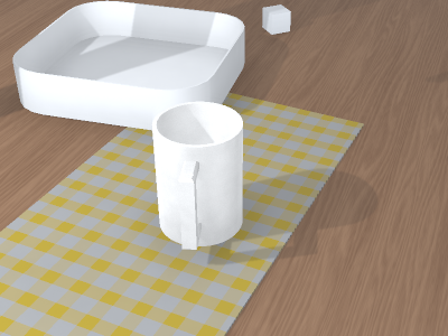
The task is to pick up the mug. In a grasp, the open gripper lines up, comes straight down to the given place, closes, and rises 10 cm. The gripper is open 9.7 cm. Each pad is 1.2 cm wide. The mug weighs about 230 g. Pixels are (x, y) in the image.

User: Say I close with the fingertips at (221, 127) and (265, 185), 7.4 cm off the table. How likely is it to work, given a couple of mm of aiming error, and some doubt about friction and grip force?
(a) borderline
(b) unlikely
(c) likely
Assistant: b
